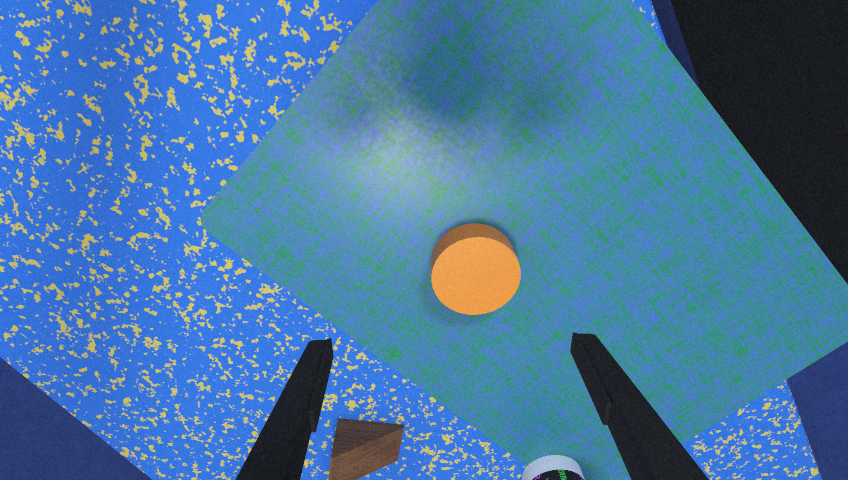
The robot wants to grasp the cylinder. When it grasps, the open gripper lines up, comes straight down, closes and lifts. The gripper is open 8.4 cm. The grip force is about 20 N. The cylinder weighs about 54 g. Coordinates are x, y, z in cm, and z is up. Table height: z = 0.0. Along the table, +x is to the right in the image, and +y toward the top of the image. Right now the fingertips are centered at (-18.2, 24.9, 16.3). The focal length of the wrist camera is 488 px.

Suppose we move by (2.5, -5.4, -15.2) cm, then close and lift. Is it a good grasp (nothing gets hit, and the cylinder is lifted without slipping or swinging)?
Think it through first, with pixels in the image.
Open fingertips: (410, 271) and (533, 268)
Their height above the table: 1.2 cm
Way in: clear.
The fingers overlap it by 1.0 cm from their tips.
Width at the pads: 5.8 cm
Once gripped, the pads press on it head-on.
Weight: about 54 g
Center of mass: (474, 269), 0.1 cm horizontally from the middle of where it's gripped
The pads can hold that.
Answer: Yes

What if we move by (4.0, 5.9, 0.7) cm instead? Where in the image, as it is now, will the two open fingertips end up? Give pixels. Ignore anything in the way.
(451, 196) and (742, 190)

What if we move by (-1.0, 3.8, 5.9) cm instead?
(225, 379) and (626, 369)
